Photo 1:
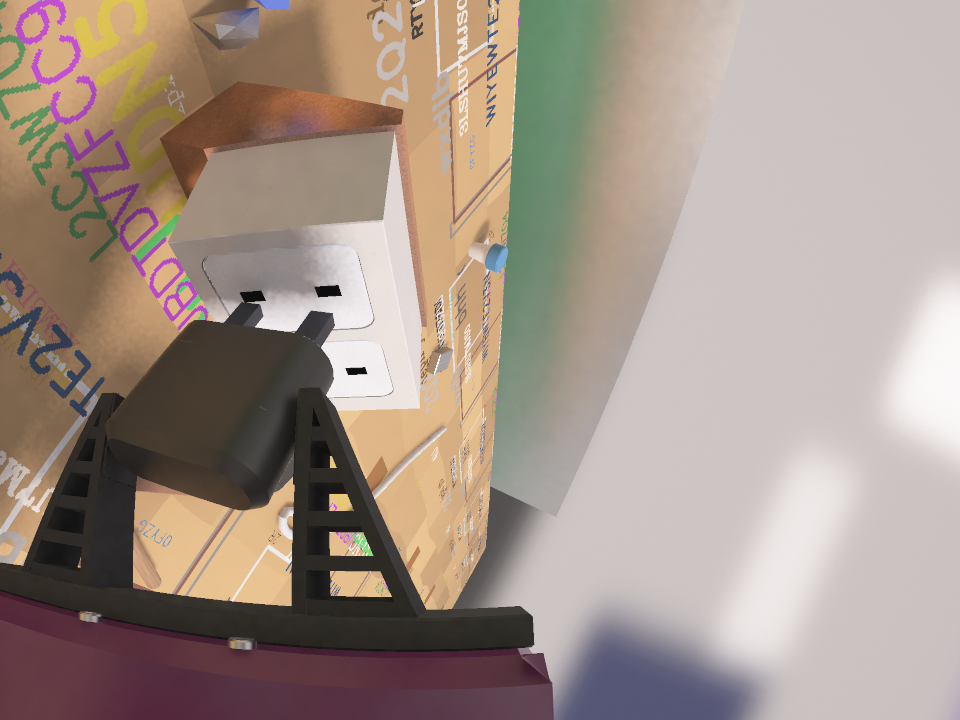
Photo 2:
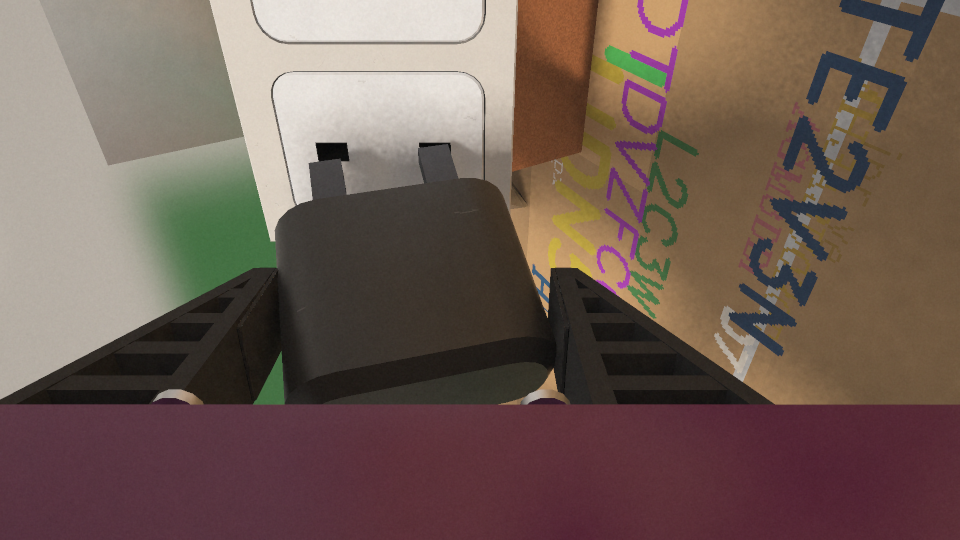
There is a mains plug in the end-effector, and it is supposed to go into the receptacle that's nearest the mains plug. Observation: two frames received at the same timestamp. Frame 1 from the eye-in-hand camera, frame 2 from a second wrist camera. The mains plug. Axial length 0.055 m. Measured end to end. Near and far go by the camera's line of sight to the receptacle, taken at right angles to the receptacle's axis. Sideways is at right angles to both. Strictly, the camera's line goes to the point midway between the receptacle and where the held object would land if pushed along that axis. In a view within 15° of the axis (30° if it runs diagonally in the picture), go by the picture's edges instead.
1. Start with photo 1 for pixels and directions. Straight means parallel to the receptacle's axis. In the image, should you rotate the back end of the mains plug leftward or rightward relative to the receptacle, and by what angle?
Rightward, 18.9°
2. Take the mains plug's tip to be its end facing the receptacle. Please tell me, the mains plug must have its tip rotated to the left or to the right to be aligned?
To the left.
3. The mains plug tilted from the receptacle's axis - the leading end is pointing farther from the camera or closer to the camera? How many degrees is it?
8.8° farther
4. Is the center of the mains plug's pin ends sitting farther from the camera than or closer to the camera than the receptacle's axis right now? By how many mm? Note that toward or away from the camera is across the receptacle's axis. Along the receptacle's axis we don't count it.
1.0 mm farther
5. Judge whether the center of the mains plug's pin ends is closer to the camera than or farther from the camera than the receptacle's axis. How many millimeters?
1.0 mm farther
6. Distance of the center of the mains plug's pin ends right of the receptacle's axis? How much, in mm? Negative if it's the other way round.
0.5
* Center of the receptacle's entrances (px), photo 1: [289, 293]
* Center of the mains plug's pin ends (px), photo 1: [287, 312]
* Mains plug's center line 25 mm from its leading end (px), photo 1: [240, 374]
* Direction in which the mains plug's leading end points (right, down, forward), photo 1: [0.19, -0.64, 0.74]
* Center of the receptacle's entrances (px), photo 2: [383, 152]
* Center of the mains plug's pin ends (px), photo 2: [380, 159]
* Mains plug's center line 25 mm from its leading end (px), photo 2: [399, 251]
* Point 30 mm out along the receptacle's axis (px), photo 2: [362, 229]
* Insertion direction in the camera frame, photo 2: [0.00, -0.62, 0.79]
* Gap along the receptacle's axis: 5.4 mm
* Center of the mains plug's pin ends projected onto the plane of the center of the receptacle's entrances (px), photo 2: [383, 147]
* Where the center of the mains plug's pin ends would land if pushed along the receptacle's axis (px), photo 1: [290, 296]
